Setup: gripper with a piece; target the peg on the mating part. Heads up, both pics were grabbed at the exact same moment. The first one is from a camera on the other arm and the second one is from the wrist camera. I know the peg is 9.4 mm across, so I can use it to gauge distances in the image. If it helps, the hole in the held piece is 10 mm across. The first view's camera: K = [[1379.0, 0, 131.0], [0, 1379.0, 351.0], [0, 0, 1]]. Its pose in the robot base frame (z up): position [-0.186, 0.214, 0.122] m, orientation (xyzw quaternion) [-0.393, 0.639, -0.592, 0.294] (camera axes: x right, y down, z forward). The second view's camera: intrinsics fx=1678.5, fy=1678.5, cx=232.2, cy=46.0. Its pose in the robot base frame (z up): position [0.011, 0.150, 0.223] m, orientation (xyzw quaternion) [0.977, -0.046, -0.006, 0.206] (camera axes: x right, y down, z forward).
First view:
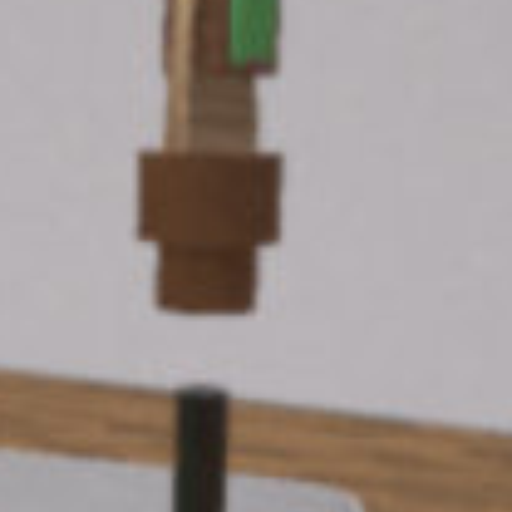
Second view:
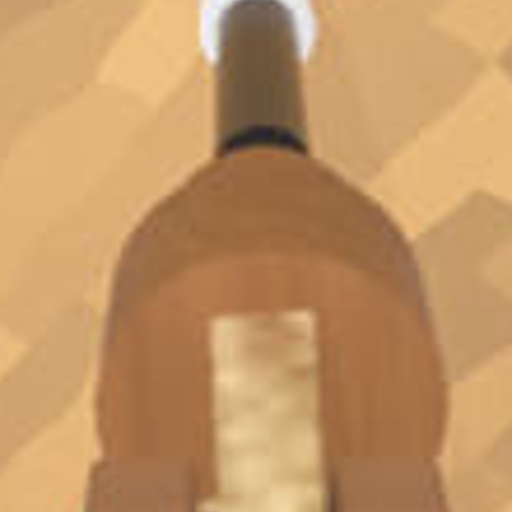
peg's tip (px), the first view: (202, 389)
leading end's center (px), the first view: (205, 308)
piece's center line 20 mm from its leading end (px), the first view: (209, 191)
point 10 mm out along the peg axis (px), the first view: (204, 332)
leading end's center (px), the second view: (264, 241)
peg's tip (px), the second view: (263, 172)
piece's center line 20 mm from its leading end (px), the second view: (269, 362)
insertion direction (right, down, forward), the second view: [0.00, -0.33, 0.94]
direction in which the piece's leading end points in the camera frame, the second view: [0.00, -0.33, 0.94]
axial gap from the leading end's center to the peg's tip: 14.3 mm
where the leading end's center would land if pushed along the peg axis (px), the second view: (261, 172)
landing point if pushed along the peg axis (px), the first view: (203, 389)
